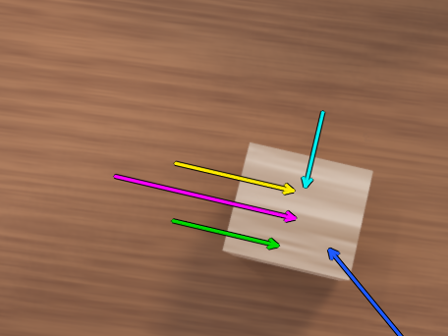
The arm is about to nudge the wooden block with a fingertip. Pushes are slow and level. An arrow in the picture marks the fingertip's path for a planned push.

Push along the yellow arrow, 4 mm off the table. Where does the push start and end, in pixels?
From (175, 163) to (292, 190)

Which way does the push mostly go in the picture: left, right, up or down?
right

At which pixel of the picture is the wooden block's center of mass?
(297, 216)

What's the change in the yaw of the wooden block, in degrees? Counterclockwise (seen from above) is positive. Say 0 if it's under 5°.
-36
